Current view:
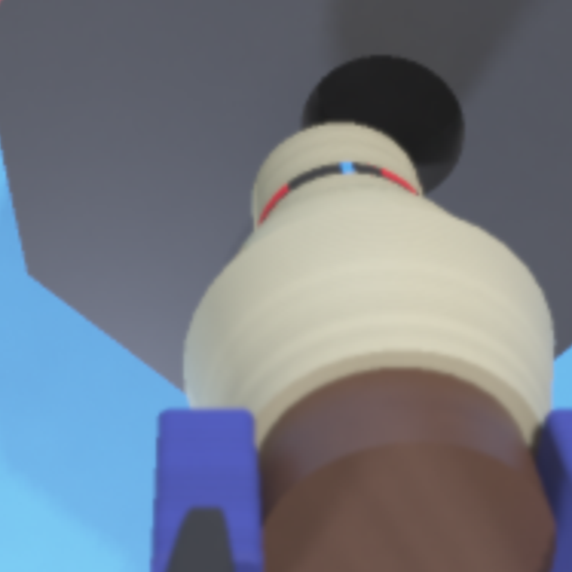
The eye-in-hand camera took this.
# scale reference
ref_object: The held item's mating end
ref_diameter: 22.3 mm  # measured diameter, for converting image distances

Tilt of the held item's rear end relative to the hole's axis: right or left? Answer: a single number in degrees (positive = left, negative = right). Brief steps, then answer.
Leading end at [334, 195]
50 mm back along its center line: [380, 432]
If it were straight, that would be at [284, 423]
The difference has a component of 96.1 px right
At about 10.11 px/mm, that's 96.1 / 10.11 = 9.5 mm
Its rear end leans asin(9.5 / 50) = 11° that way, so its leading end points left
=> -11

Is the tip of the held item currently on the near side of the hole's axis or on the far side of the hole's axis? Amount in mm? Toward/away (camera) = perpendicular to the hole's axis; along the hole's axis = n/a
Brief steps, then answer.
Leading end at [334, 195], hole at [381, 132]
Gap along the axis ≈ 10.5 mm
Pushed straight in, it lands at [342, 162]
Its miss has a component of 36.4 px to the far side
Scale that way ≈ 6.48 px/mm
Offset = 36.4 / 6.48 = 5.6 mm
=> Far side, 5.6 mm

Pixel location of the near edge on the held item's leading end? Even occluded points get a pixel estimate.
[347, 124]

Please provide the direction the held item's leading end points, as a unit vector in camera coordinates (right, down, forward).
[-0.01, -0.49, 0.87]
